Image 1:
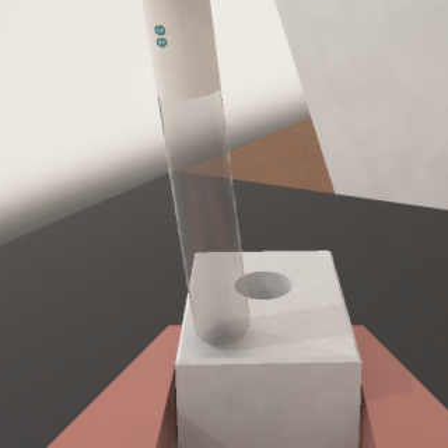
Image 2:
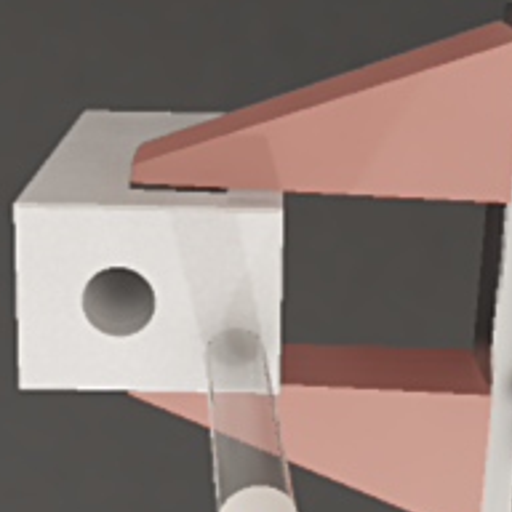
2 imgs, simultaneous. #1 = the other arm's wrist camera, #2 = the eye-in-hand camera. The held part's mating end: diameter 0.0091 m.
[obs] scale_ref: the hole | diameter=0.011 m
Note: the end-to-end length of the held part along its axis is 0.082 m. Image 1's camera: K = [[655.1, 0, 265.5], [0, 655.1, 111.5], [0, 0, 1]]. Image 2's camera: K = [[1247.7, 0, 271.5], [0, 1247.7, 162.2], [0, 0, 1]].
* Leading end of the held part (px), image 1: (223, 329)
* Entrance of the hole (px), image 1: (263, 284)
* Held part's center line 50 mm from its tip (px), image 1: (179, 25)
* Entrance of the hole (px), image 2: (118, 302)
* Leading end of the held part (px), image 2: (234, 352)
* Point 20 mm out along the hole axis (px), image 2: (99, 354)
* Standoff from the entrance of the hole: 1.4 mm
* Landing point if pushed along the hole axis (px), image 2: (235, 349)
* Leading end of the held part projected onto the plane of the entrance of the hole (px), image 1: (223, 336)
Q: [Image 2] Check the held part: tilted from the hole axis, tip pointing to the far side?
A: No
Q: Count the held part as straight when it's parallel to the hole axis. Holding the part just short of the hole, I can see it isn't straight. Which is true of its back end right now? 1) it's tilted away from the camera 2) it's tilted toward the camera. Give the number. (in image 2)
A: 1
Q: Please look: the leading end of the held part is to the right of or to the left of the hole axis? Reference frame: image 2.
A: Right
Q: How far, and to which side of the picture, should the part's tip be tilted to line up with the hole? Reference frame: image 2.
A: 7° to the right
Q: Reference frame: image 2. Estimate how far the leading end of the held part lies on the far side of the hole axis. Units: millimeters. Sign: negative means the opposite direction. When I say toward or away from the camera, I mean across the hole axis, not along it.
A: 3.5
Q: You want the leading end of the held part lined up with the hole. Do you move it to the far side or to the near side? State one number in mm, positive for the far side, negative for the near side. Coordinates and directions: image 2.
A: -3.5
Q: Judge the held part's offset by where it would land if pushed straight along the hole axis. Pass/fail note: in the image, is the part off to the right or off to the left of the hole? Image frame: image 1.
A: Off to the left
